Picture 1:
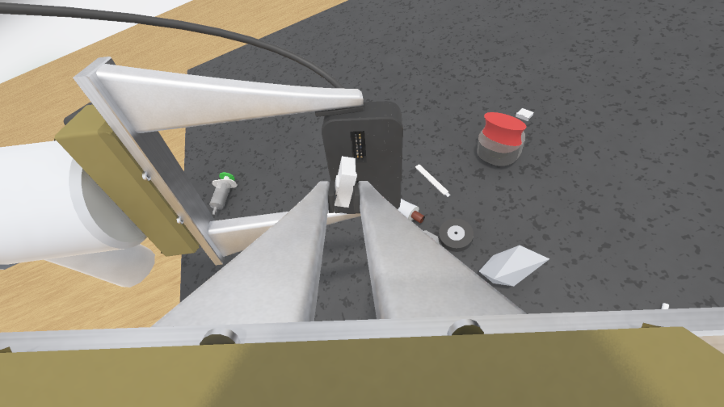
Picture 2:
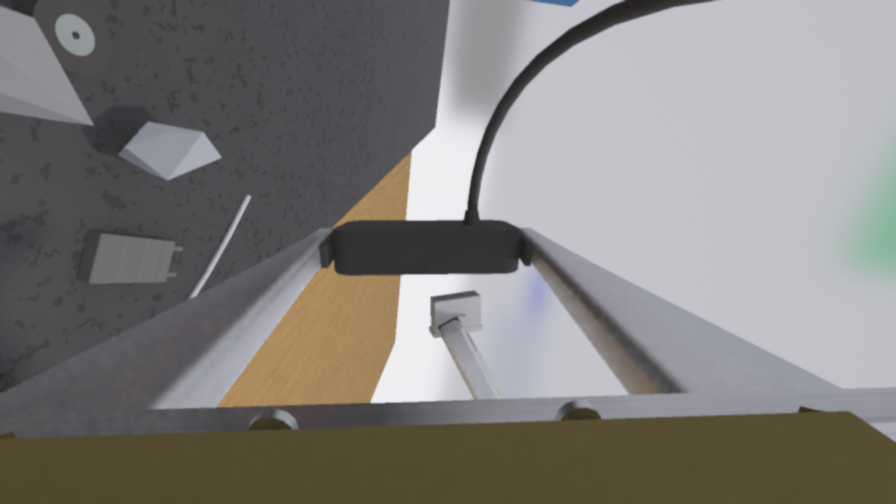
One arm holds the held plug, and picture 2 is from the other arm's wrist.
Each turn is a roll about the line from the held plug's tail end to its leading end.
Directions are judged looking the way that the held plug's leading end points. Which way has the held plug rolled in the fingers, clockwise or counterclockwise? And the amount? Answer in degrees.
clockwise, 11 degrees

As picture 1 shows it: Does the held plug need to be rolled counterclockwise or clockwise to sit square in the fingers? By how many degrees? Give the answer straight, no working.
counterclockwise, 11 degrees

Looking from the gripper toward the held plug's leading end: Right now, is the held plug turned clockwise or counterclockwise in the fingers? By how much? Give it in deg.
clockwise, 11 degrees

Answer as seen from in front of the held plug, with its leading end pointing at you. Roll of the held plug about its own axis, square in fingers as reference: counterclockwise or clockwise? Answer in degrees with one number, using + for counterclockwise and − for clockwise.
11
